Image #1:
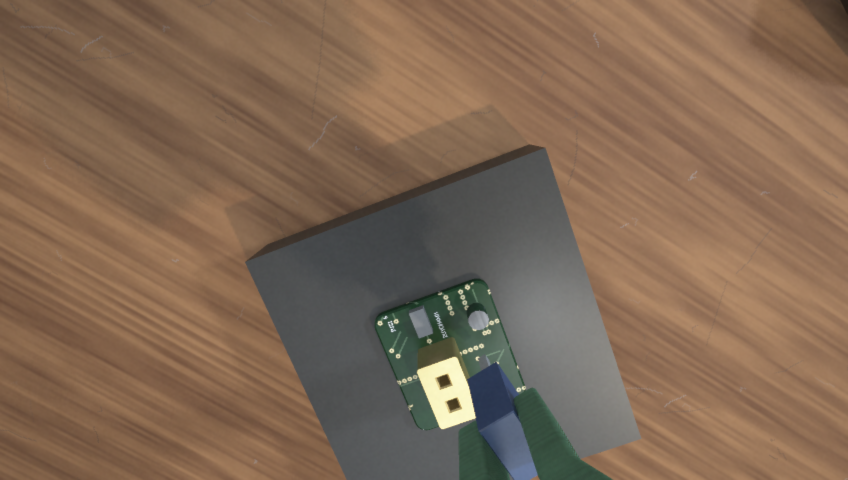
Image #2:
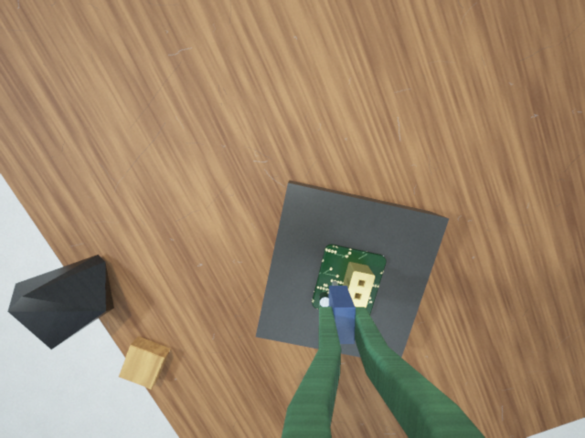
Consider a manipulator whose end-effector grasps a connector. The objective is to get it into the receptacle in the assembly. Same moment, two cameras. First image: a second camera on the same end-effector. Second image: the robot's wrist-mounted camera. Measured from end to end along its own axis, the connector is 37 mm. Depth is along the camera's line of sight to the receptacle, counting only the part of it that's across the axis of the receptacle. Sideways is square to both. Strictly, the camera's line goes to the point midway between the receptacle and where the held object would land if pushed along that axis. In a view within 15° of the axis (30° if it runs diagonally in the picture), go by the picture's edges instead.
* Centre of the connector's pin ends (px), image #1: (490, 369)
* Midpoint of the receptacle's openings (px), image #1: (448, 393)
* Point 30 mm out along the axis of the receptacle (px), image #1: (454, 455)
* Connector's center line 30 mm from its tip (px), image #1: (510, 430)
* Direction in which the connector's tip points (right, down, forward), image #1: [-0.03, -0.24, 0.97]
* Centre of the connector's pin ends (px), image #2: (334, 289)
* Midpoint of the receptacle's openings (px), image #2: (359, 289)
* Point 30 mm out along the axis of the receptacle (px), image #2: (373, 319)
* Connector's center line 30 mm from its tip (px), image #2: (342, 317)
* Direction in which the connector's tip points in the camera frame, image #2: [0.01, -0.18, 0.98]
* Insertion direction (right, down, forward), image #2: [0.00, -0.21, 0.98]
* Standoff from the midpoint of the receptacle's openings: 0 mm
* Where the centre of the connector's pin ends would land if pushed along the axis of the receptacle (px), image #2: (334, 289)
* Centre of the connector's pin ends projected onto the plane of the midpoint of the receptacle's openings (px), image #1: (490, 369)
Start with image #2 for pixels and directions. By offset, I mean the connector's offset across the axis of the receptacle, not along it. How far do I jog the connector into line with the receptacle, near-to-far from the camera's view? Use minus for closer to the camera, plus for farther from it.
+5 mm
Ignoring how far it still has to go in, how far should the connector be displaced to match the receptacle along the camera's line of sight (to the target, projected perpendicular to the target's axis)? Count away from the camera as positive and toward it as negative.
+5 mm
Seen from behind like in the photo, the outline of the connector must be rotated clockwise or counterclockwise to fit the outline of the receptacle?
clockwise
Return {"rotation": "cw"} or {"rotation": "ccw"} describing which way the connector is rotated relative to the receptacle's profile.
{"rotation": "ccw"}
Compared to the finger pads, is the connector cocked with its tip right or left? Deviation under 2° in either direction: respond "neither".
neither
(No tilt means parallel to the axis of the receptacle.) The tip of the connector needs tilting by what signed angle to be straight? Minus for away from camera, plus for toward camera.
+2.2°
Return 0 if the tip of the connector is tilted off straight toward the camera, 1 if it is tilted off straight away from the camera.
1
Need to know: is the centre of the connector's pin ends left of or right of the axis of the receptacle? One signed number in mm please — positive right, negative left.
-13
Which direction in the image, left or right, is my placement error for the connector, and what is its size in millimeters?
Left, 13 mm
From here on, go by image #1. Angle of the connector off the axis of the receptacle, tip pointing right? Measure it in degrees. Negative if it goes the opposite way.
-1.5
